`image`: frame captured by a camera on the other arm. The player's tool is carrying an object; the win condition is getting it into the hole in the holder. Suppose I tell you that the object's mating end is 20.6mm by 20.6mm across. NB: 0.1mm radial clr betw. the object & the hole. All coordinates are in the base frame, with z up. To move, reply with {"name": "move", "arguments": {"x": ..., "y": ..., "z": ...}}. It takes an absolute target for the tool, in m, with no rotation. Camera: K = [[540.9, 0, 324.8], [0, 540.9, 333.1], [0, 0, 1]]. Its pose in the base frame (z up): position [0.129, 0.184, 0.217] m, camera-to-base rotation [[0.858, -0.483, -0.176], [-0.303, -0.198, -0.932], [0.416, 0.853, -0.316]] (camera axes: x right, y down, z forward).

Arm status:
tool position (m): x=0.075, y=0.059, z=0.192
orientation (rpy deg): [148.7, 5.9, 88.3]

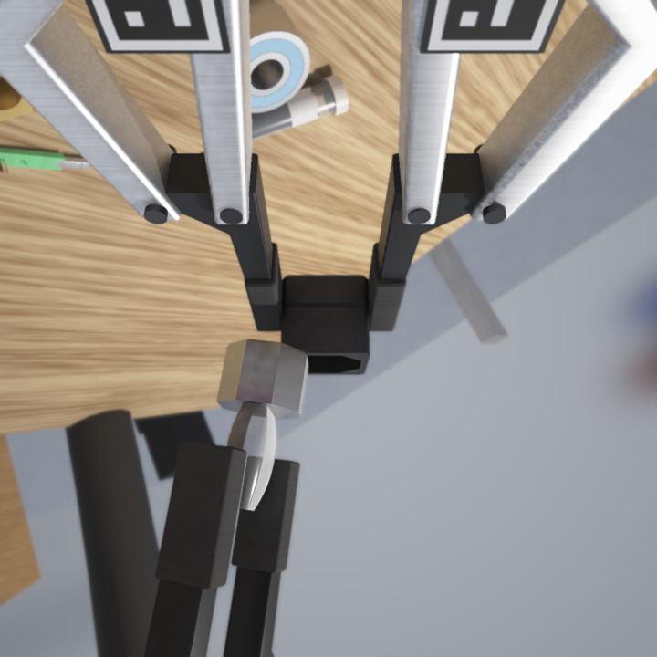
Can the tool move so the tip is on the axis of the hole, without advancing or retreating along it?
{"name": "move", "arguments": {"x": 0.082, "y": 0.037, "z": 0.197}}
